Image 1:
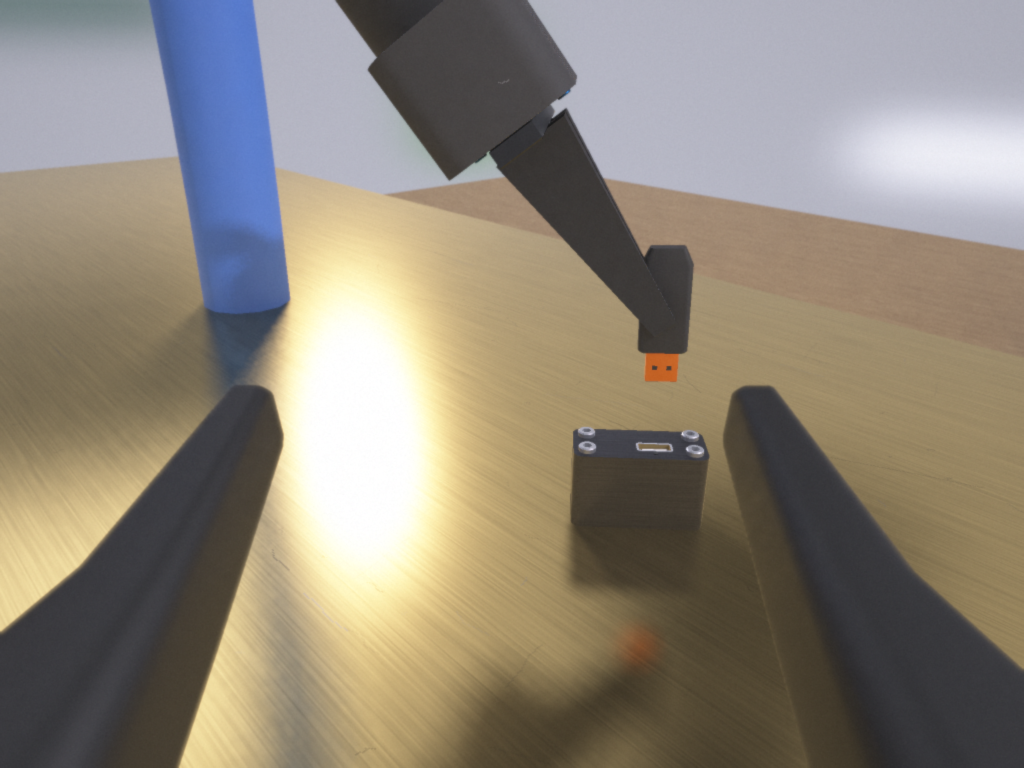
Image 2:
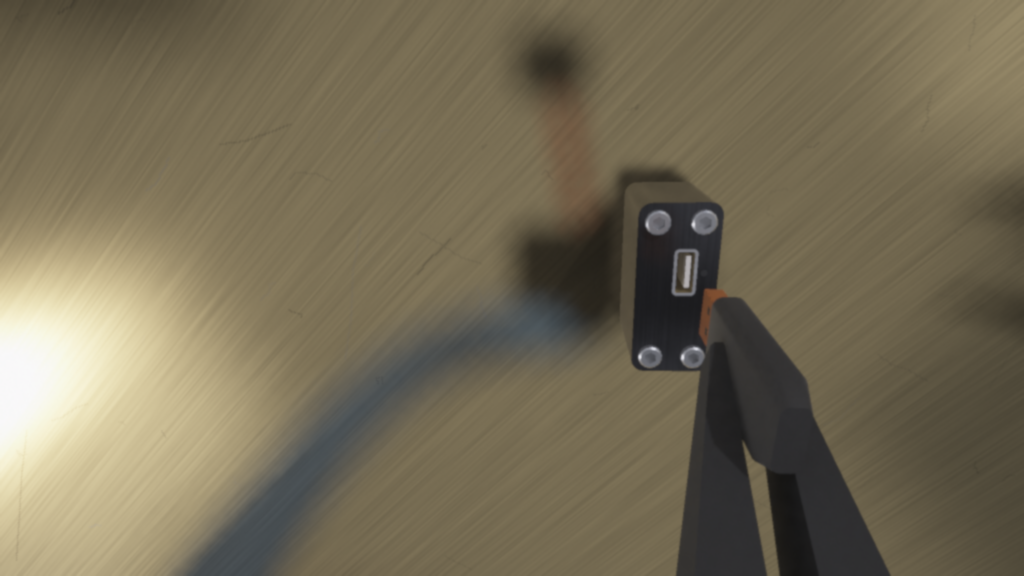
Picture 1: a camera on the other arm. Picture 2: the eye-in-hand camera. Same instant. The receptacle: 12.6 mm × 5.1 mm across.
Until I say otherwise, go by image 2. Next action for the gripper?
It's lined up and straight, so guide it straight in.
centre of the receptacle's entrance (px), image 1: (654, 447)
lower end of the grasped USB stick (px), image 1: (660, 379)
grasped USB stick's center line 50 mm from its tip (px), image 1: (668, 250)
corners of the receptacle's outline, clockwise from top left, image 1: (637, 443), (669, 444), (671, 450), (639, 449)
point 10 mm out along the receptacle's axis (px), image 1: (656, 424)
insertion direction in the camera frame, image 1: [-0.01, 0.91, 0.41]
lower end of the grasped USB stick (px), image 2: (710, 311)
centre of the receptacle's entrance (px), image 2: (685, 272)
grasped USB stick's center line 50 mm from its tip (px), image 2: (787, 435)
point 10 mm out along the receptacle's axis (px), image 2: (692, 284)
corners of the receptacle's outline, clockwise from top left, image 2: (677, 252), (695, 251), (692, 293), (674, 293)
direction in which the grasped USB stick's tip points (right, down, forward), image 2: [0.06, -0.36, 0.93]
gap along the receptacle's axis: 29 mm
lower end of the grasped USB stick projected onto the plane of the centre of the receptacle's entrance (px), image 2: (684, 272)
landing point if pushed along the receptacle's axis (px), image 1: (654, 447)
